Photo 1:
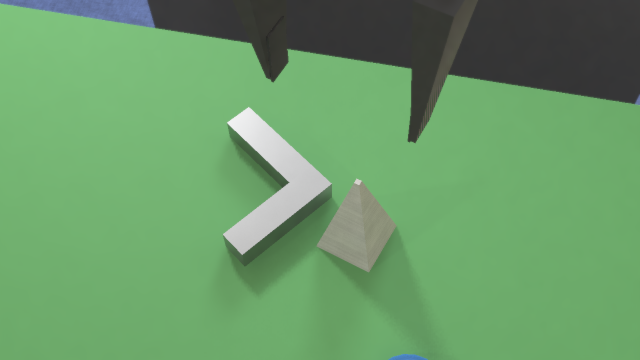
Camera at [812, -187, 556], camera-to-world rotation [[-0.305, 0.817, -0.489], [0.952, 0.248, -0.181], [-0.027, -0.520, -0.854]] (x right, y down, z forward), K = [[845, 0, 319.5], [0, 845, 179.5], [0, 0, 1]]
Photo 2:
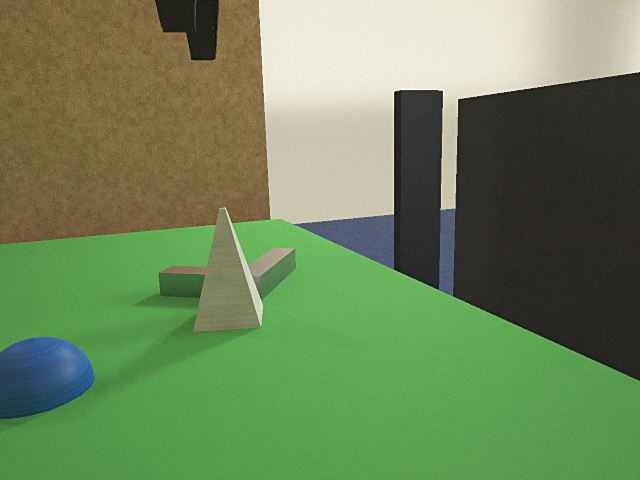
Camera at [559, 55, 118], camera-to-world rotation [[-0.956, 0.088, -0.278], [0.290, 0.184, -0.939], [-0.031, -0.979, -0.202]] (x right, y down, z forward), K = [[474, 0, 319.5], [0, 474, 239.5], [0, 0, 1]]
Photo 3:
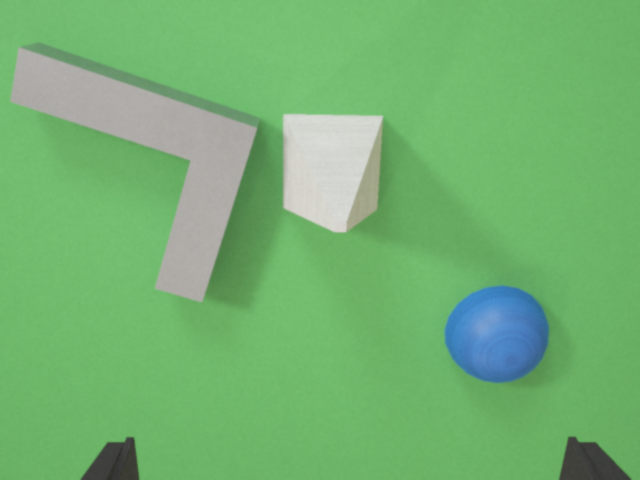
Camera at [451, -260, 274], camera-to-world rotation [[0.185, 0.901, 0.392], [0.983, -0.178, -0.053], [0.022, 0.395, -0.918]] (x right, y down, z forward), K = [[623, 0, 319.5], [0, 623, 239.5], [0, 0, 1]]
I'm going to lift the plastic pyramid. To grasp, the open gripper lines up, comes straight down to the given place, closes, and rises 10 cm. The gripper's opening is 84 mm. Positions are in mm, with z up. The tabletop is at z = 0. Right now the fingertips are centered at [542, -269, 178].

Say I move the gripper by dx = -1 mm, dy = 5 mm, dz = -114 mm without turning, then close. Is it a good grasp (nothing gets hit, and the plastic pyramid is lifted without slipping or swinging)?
Yes.

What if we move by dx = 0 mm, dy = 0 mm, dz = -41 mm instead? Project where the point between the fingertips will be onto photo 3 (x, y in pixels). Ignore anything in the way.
[340, 352]

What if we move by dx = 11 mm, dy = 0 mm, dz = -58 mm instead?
[344, 351]
